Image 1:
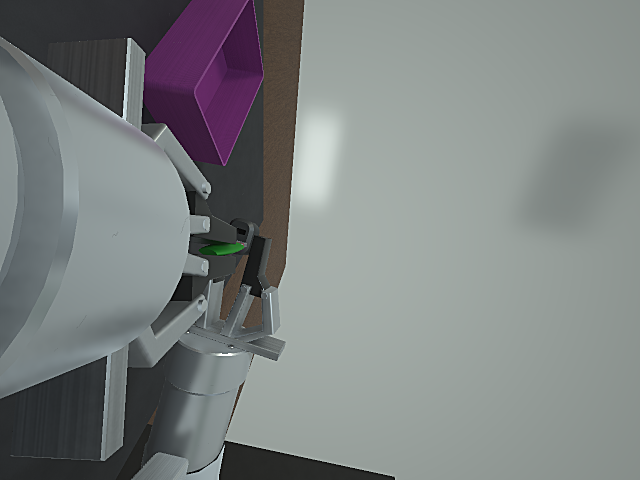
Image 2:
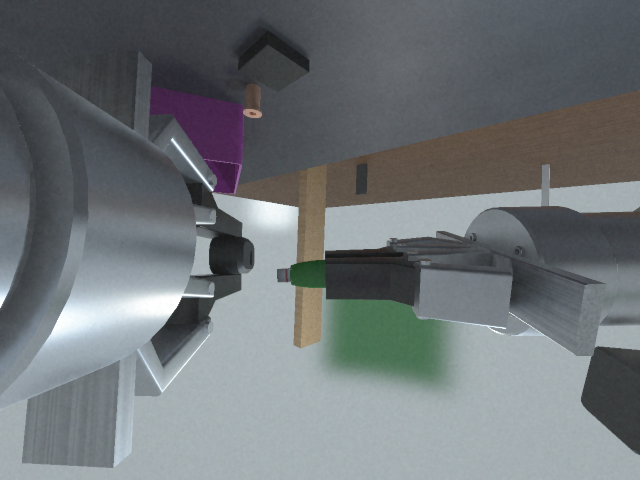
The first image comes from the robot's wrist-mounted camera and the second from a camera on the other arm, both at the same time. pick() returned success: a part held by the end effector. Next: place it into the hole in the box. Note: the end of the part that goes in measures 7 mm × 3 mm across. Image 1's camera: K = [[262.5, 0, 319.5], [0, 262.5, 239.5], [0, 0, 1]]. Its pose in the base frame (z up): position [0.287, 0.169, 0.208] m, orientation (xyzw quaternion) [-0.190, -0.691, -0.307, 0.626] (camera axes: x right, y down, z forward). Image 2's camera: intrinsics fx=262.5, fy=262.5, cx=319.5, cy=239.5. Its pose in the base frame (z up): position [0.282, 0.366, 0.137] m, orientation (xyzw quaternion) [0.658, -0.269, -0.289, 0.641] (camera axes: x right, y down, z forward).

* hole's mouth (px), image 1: (240, 231)
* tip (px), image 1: (241, 243)
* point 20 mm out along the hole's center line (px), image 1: (228, 227)
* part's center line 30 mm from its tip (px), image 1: (216, 250)
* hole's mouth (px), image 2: (251, 257)
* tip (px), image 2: (278, 275)
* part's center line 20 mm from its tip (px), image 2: (316, 274)
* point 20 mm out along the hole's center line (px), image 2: (287, 257)
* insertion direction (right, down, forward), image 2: [-1.00, 0.02, 0.01]
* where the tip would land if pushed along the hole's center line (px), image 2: (246, 276)
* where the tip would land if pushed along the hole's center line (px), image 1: (250, 245)
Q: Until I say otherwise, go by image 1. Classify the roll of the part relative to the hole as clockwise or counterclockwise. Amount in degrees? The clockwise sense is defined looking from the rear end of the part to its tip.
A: counterclockwise, 2°
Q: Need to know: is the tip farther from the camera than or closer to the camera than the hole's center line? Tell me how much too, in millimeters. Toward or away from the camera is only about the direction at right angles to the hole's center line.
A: closer, 9.5 mm
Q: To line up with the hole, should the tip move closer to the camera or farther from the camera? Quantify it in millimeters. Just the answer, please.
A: farther, 9.5 mm
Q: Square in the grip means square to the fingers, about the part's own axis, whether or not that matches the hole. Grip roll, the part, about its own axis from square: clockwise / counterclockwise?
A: clockwise
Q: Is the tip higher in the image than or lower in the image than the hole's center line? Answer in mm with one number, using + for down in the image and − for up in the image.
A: 7.9
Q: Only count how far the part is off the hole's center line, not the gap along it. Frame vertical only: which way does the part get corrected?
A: Toward the top
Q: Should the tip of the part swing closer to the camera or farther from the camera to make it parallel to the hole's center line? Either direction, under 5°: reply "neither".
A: neither
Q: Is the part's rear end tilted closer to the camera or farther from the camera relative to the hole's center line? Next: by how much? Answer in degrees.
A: farther, 2°
